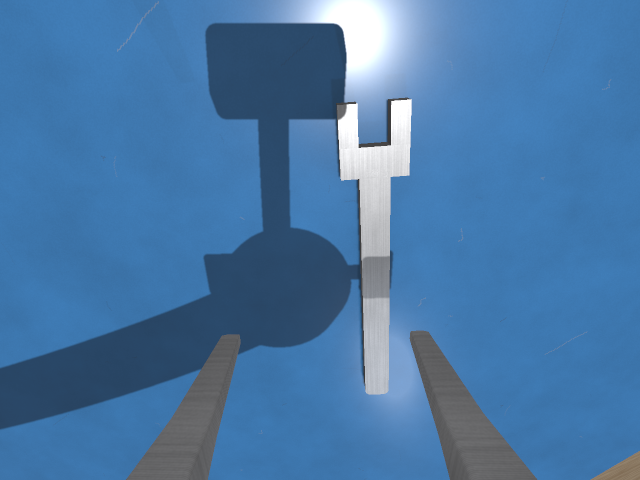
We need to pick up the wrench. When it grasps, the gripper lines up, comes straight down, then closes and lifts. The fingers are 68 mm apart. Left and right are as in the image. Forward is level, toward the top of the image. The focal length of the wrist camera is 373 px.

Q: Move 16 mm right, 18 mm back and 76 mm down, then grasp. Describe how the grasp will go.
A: It's held firmly, and lifts cleanly.

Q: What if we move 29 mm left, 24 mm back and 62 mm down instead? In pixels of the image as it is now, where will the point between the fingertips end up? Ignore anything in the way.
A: [273, 297]

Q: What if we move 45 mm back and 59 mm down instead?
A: [323, 328]

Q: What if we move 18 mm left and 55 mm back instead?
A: [286, 430]

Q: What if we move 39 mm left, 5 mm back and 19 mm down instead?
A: [237, 317]

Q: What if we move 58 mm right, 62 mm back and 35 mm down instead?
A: [427, 381]

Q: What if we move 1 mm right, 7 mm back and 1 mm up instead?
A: [326, 352]

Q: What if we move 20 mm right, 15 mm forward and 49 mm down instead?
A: [364, 247]

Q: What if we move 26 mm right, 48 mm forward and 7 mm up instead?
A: [405, 235]
